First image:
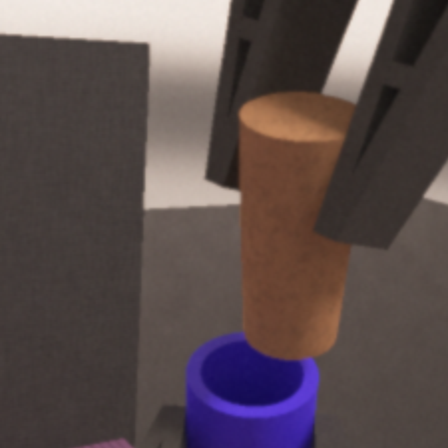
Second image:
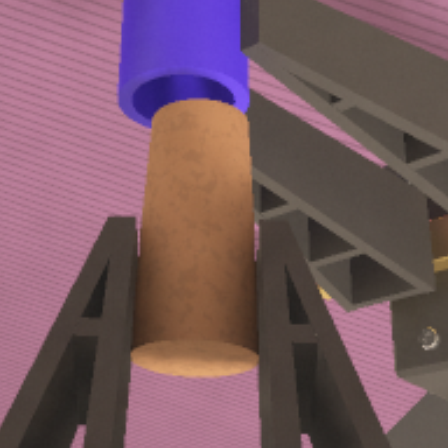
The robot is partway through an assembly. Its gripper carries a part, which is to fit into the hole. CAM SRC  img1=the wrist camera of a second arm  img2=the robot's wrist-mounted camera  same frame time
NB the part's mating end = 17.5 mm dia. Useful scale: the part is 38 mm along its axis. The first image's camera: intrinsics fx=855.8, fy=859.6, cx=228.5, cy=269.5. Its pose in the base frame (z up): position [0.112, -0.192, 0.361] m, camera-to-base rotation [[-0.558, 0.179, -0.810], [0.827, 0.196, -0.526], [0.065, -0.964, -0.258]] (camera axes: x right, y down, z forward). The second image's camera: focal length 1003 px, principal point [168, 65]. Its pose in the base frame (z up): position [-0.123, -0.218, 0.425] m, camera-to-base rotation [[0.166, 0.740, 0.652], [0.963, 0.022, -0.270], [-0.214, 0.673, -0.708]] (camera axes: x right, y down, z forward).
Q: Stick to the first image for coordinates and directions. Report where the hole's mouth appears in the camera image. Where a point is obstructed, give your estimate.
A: [252, 372]

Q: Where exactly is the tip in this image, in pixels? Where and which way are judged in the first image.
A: [289, 331]

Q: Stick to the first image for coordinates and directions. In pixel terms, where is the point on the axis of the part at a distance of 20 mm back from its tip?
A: [296, 226]

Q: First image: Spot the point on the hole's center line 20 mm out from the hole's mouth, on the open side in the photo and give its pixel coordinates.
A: [257, 273]

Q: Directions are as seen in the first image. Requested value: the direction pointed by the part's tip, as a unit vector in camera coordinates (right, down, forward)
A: [-0.02, 0.85, 0.53]

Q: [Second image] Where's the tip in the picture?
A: [200, 123]

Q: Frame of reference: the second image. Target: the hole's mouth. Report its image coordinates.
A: [183, 101]

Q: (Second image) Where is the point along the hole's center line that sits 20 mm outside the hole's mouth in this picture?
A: [181, 209]

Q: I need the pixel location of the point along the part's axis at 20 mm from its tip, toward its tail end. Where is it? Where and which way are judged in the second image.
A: [197, 238]

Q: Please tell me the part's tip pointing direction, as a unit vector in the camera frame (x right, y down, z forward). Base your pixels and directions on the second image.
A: [0.04, -0.85, 0.53]

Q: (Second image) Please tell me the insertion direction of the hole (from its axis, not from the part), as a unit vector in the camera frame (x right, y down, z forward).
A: [0.02, -0.84, 0.54]

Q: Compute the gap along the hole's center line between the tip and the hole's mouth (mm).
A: 7.4

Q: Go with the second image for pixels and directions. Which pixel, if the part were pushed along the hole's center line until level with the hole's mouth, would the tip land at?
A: [200, 84]

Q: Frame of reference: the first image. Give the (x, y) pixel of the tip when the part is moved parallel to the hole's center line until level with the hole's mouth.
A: [287, 365]

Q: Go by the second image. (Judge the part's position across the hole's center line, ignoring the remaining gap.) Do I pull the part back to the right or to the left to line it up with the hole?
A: left

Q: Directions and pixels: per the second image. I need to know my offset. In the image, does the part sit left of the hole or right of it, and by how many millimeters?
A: Right of it, 2.8 mm

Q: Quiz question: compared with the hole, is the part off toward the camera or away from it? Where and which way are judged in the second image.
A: Toward it

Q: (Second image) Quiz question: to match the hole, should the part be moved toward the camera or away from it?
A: Away from it

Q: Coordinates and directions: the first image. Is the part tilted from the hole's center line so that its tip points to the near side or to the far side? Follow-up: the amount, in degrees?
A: 0.5 degrees to the near side

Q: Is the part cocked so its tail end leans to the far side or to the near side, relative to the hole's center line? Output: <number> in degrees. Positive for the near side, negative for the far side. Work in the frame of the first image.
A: -0.5

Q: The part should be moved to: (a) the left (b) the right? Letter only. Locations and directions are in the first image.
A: a

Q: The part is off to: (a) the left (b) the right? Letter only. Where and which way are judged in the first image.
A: b
